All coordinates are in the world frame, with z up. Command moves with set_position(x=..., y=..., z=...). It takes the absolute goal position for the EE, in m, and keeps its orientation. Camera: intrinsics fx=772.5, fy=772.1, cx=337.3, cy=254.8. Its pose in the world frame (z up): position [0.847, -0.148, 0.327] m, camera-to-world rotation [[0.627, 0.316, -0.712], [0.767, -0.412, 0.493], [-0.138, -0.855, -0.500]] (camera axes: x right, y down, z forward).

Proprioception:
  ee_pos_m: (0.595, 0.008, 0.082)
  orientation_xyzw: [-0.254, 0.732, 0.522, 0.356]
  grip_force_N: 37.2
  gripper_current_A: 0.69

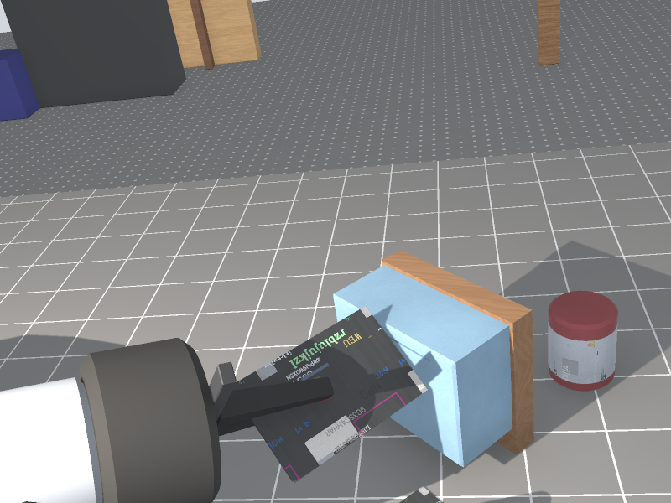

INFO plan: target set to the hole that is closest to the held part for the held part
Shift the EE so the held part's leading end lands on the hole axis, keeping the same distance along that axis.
set_position(x=0.590, y=0.008, z=0.083)
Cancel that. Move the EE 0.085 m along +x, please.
set_position(x=0.680, y=0.008, z=0.082)
